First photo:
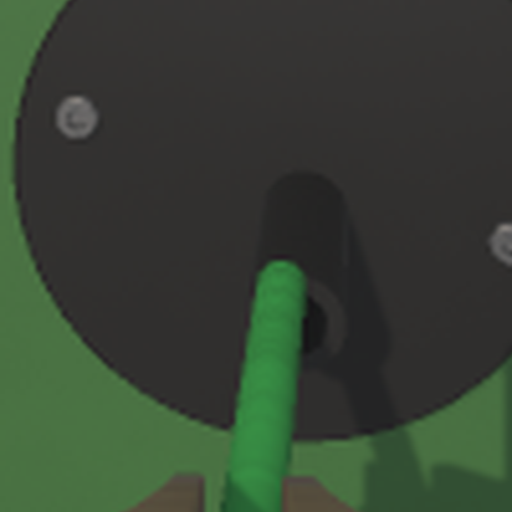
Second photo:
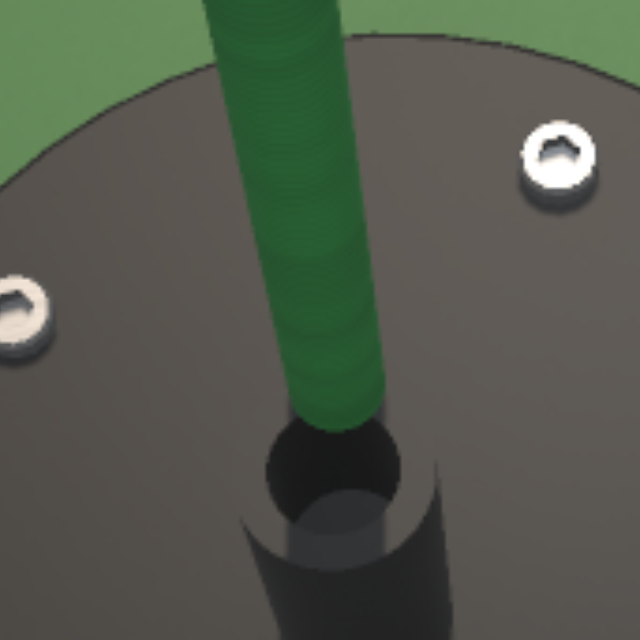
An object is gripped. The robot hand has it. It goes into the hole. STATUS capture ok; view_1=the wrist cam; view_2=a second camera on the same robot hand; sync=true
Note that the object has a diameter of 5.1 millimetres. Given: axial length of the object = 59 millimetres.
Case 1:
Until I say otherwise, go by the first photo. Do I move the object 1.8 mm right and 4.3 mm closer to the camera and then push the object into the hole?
No. That move goes the wrong way. Move the object 1.8 mm right and 4.3 mm farther from the camera. Then slide it straight in.
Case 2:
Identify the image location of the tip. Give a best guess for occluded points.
[281, 285]
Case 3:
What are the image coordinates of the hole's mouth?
[294, 324]
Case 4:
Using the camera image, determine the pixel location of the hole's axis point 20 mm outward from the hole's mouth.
[284, 437]
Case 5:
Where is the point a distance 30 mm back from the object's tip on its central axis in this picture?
[260, 450]
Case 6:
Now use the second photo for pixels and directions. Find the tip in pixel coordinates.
[336, 385]
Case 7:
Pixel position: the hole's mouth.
[333, 470]
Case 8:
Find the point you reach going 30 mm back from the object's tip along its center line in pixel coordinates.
[286, 90]
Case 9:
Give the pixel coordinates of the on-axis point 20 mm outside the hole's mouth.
[298, 315]
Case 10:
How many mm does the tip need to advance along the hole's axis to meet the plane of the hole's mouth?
0.2 mm
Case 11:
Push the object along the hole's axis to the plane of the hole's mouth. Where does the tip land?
[337, 386]
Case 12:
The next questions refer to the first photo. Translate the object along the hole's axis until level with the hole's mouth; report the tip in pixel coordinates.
[281, 284]
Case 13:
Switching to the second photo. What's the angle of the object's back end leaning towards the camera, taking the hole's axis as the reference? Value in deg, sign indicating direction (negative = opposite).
-1
